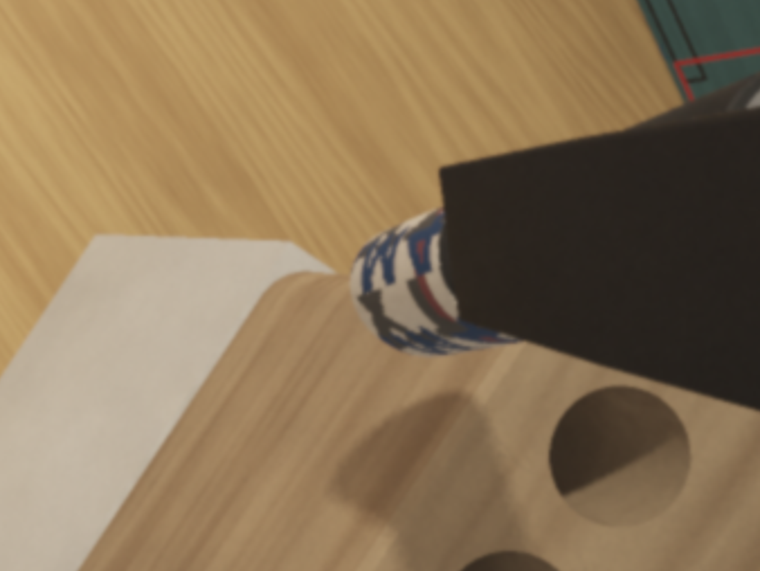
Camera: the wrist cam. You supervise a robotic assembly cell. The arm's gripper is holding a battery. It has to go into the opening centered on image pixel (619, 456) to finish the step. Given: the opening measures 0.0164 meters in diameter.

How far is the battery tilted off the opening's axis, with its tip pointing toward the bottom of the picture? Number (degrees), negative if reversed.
11
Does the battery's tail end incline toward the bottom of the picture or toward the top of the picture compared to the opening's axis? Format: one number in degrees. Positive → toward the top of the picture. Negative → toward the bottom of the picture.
11
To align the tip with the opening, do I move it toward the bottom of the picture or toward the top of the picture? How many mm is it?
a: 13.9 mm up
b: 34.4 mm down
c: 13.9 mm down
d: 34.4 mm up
c
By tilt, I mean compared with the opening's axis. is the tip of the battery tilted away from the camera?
yes
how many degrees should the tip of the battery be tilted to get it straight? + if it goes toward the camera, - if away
+10°
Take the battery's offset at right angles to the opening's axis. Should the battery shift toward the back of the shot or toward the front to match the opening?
Toward the back
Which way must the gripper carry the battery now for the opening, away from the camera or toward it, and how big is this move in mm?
Away from the camera, 31.9 mm.
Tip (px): (419, 290)
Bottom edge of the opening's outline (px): (606, 526)
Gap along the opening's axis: 8.3 mm
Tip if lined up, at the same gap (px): (686, 474)
